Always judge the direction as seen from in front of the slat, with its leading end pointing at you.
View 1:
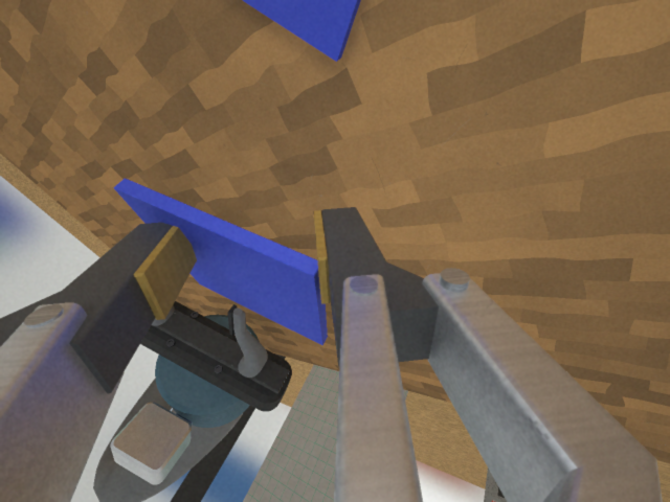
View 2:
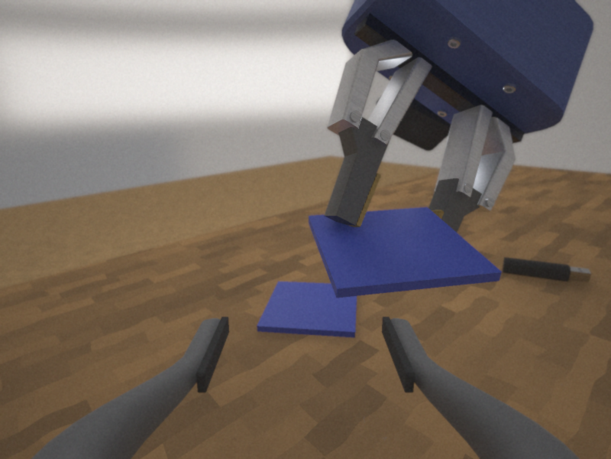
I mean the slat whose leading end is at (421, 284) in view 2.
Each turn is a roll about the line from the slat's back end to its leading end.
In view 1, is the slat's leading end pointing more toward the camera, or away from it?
away
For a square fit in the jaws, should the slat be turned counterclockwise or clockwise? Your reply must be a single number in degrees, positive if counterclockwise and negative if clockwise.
-32
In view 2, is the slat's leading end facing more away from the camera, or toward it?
toward
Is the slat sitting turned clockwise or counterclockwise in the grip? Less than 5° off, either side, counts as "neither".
counterclockwise
